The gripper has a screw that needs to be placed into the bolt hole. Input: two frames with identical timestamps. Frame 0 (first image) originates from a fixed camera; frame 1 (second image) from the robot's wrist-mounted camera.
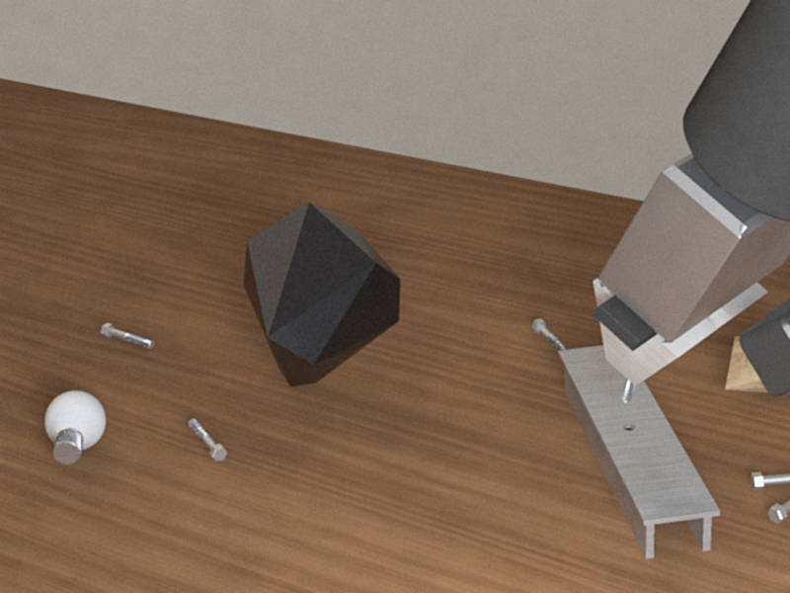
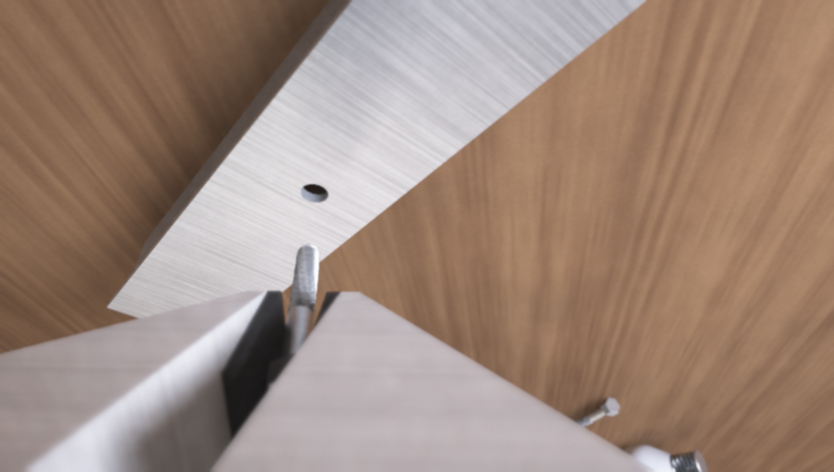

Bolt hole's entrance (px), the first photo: [628, 427]
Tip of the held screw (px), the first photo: [625, 399]
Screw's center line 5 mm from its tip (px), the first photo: [628, 390]
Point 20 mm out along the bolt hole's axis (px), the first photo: [629, 384]
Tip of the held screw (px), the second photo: [308, 253]
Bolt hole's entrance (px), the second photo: [314, 193]
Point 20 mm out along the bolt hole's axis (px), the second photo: [298, 282]
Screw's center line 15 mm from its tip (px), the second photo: [301, 307]
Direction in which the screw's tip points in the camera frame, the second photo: [-0.09, -0.53, 0.84]
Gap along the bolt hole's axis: 12.9 mm
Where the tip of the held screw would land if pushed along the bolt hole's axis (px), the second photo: [318, 198]
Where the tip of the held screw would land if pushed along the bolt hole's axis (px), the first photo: [625, 426]
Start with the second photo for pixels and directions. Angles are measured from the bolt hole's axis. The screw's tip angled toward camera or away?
away
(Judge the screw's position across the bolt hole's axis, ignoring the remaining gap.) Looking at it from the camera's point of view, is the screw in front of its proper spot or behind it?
behind
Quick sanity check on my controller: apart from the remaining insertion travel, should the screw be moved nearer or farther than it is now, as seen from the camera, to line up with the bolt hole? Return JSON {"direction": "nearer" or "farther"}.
{"direction": "nearer"}
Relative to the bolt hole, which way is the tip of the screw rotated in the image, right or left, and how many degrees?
Left, 2 degrees
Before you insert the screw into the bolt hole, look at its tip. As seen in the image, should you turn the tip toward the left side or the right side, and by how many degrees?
The right side, 2 degrees
